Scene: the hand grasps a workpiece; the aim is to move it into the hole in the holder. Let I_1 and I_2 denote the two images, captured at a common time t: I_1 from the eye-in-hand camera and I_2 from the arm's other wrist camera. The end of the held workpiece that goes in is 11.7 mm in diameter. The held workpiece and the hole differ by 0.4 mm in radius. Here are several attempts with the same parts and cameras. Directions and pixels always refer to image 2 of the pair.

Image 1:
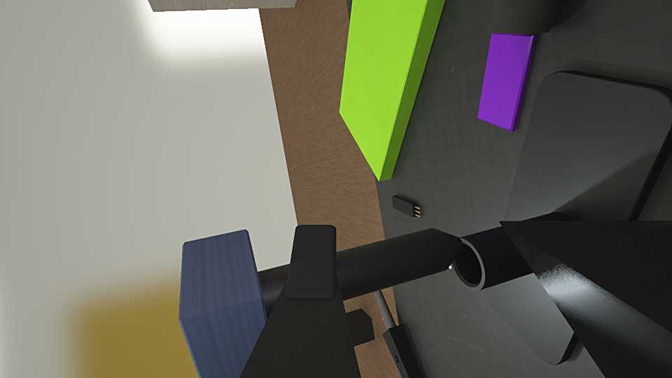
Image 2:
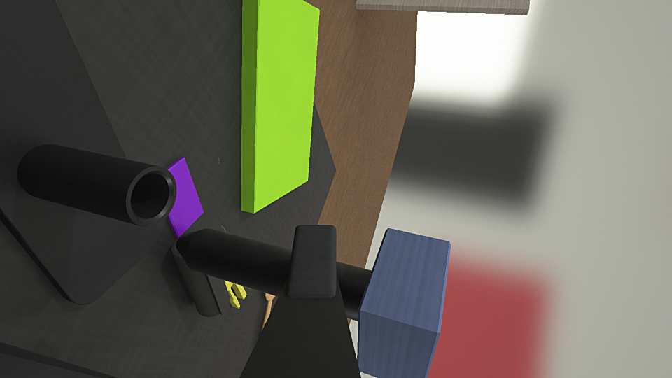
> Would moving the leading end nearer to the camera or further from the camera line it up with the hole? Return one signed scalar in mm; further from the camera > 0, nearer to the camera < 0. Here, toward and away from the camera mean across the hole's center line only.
-8
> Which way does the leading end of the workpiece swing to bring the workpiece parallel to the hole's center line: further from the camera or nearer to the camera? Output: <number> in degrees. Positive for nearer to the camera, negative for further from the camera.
0
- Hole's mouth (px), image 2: (153, 196)
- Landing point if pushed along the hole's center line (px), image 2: (160, 237)
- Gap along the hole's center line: 7 mm

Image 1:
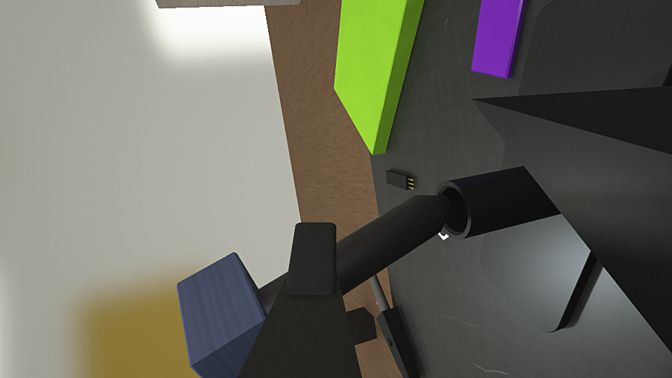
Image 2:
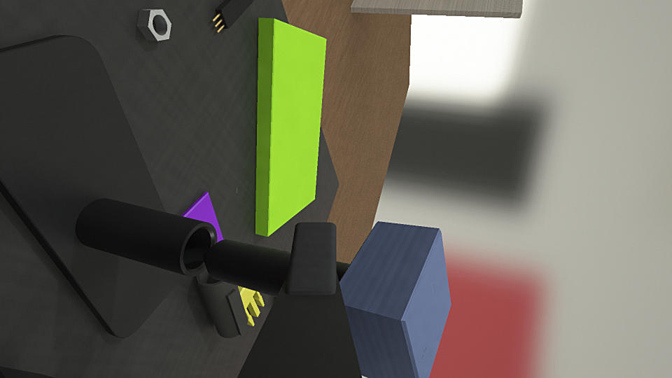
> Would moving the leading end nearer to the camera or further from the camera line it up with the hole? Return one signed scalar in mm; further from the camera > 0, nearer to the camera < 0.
-3
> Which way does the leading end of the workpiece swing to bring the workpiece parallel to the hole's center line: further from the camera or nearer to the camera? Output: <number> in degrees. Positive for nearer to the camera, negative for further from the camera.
18
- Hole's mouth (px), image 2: (199, 249)
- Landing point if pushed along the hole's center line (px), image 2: (203, 254)
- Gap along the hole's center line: 2 mm

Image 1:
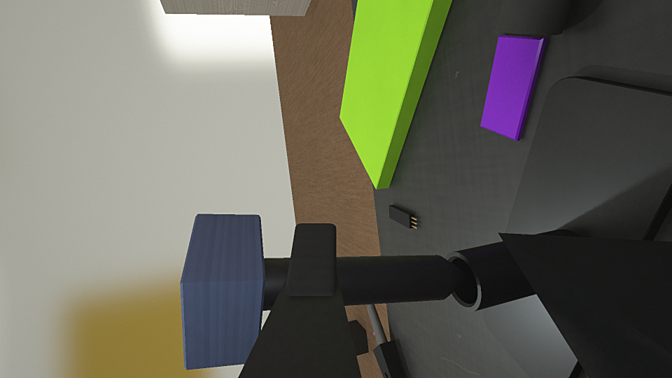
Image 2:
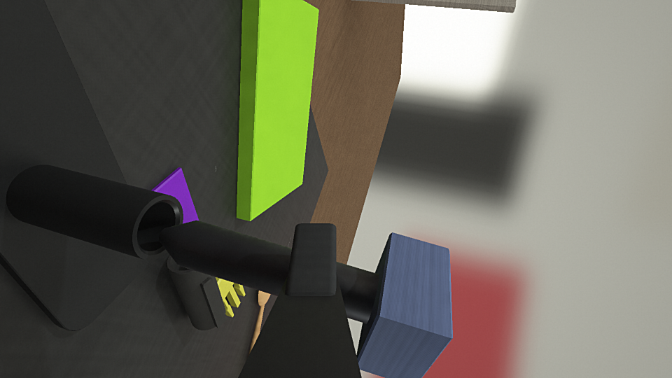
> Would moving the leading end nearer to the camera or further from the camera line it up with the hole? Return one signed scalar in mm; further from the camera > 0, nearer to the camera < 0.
-2
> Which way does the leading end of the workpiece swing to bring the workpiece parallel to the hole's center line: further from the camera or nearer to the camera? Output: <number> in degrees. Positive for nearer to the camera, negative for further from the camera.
-10
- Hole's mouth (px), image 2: (160, 227)
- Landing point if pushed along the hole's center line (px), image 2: (162, 234)
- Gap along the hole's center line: 0 mm

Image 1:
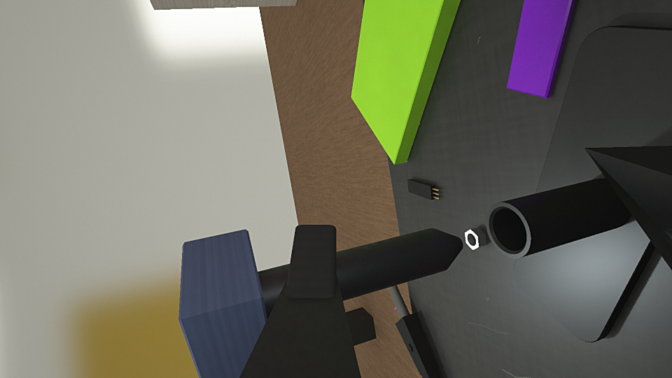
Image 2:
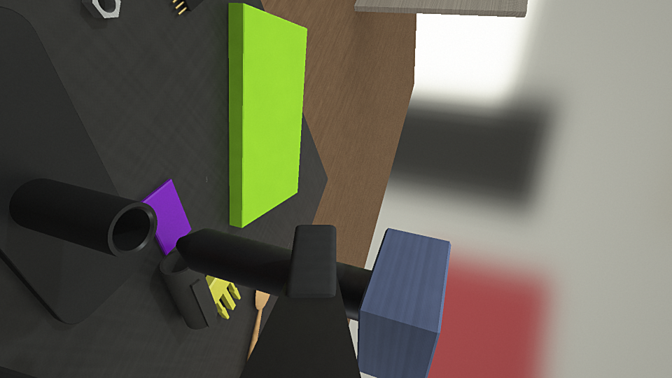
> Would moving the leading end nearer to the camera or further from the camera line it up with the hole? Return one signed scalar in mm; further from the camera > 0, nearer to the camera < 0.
0
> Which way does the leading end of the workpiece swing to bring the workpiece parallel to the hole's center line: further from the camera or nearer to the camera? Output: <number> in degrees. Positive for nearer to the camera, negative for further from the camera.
0
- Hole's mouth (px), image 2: (134, 230)
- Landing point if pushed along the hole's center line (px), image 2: (134, 230)
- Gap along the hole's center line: 16 mm

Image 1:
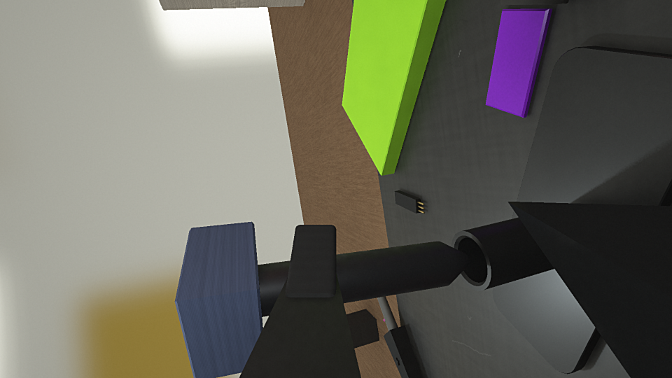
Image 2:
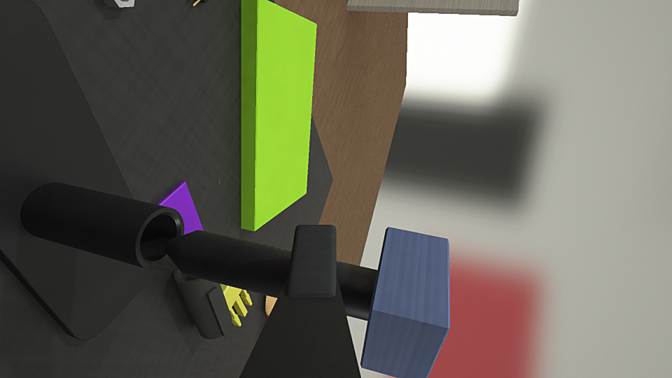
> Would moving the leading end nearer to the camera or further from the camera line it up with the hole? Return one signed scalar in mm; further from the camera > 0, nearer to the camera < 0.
-1
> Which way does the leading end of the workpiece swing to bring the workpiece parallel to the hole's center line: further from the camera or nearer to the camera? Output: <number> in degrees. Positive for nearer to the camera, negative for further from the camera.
-5
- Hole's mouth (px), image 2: (161, 238)
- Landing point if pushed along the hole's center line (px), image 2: (161, 244)
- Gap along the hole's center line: 2 mm
